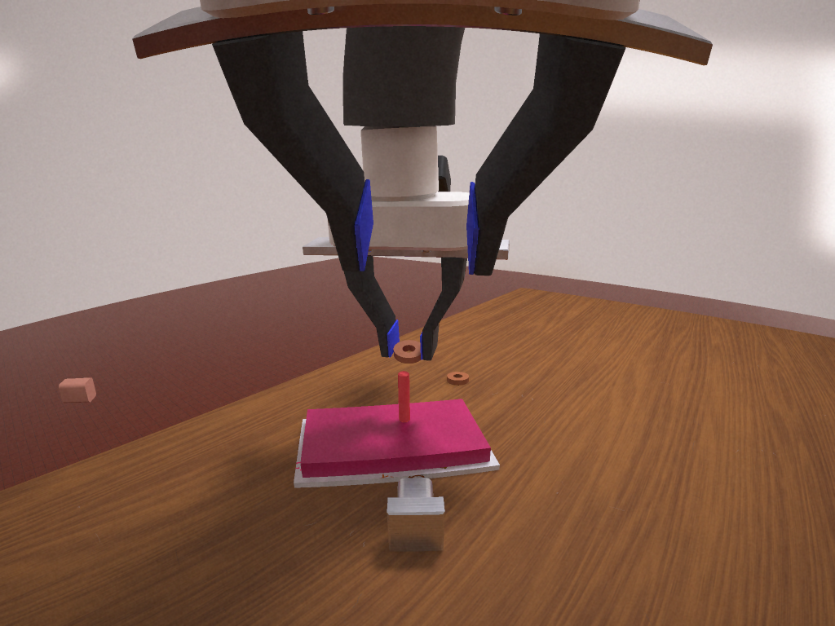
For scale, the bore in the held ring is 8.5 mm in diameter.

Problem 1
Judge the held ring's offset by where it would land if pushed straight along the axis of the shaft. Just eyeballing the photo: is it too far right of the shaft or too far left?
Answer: It's too far right.
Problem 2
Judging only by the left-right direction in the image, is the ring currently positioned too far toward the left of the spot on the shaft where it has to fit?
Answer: No
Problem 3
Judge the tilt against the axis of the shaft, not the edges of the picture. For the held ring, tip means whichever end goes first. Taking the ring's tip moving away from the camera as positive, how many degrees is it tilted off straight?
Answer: 16°
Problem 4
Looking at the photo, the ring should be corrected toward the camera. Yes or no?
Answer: Yes
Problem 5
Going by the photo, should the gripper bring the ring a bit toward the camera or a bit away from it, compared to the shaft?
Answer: A bit toward the camera, 3.2 mm.
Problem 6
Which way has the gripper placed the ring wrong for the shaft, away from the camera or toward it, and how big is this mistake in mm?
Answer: Away from the camera, 3.2 mm.
